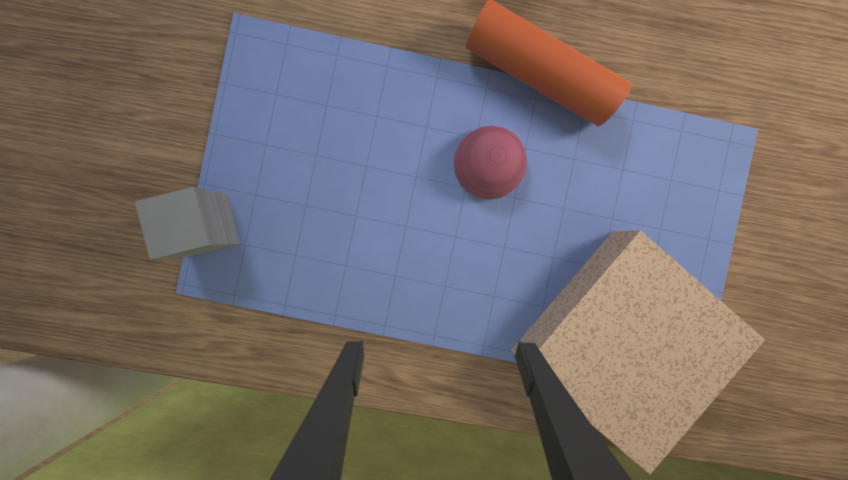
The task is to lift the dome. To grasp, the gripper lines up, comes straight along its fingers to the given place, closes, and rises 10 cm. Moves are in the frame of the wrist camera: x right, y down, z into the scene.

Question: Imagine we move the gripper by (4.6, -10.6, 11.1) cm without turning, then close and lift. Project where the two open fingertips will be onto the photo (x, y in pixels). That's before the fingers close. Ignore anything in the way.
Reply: (452, 156) and (536, 158)

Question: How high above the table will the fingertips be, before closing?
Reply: 1.1 cm

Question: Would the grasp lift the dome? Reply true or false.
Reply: true

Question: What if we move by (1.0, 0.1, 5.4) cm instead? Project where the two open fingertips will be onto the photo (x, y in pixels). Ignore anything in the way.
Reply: (397, 319) and (507, 320)

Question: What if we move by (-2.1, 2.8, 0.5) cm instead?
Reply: (316, 410) and (464, 410)

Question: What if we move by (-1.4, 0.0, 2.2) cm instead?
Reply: (342, 333) and (473, 334)

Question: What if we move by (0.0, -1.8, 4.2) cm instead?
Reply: (378, 290) and (494, 291)

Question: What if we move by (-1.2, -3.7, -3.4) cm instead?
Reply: (305, 265) and (506, 267)

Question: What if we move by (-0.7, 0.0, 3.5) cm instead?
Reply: (362, 326) and (484, 327)

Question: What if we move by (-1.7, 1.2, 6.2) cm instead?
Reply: (354, 334) and (459, 335)

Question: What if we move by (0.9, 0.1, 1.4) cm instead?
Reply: (389, 340) and (527, 341)
